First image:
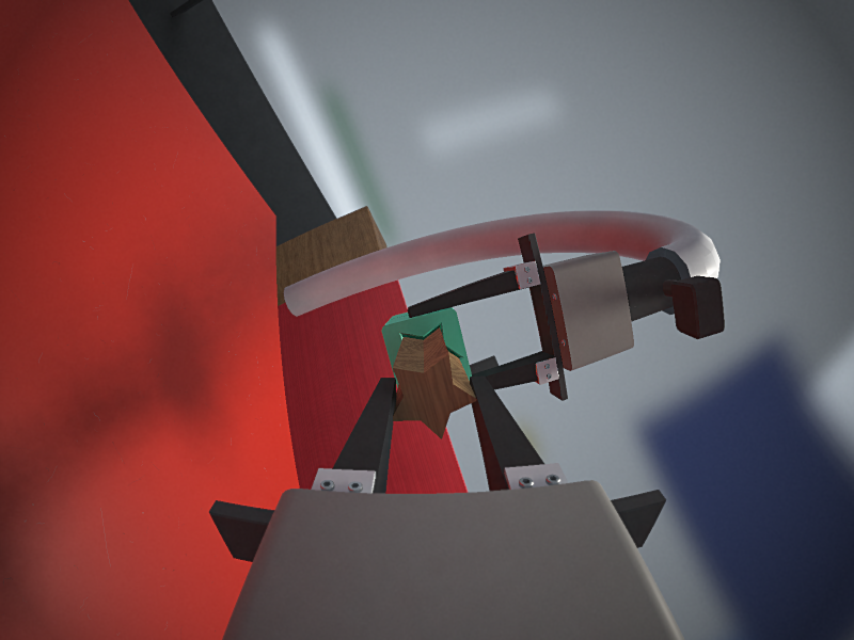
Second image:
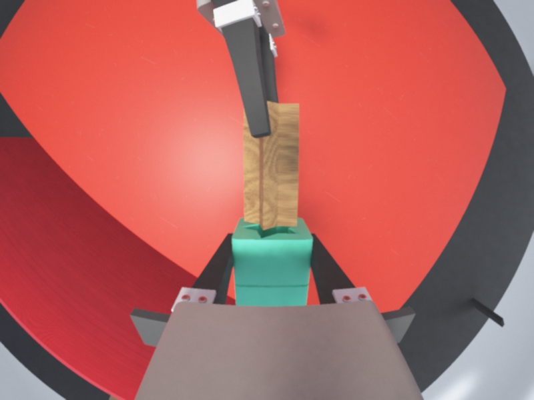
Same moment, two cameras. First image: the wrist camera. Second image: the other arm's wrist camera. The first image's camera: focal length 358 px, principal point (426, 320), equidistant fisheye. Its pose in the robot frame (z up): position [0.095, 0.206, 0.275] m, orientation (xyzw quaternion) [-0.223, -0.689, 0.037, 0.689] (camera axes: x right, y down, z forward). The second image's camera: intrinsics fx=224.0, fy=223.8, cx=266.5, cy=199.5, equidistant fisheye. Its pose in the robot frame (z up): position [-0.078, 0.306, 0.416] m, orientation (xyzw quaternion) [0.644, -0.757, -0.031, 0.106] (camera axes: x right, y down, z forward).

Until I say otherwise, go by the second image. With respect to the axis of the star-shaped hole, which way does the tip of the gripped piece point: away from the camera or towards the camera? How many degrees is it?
0°
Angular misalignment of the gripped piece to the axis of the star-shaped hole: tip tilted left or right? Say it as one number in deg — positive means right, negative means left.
0
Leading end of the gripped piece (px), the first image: (427, 356)
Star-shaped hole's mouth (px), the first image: (427, 355)
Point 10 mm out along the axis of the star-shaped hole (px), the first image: (427, 358)
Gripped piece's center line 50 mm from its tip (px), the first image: (429, 376)
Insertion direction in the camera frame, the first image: [-0.01, -0.11, 0.99]
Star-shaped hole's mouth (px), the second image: (271, 227)
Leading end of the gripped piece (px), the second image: (272, 221)
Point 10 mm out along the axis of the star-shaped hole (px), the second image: (271, 214)
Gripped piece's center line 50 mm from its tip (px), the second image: (272, 154)
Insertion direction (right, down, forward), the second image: [-0.01, 0.98, 0.20]
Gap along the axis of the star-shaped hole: 4.7 mm
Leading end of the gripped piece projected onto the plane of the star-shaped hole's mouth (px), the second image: (272, 227)
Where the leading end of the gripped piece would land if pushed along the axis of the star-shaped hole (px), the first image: (427, 355)
